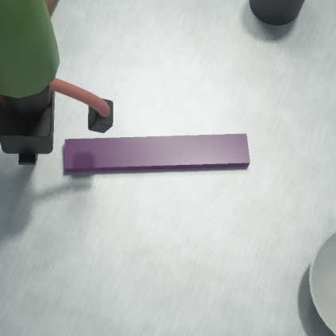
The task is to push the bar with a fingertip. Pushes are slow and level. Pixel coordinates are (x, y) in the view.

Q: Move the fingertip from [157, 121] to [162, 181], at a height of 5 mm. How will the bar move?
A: It slides, and turns clockwise by about 30° (seen from above).
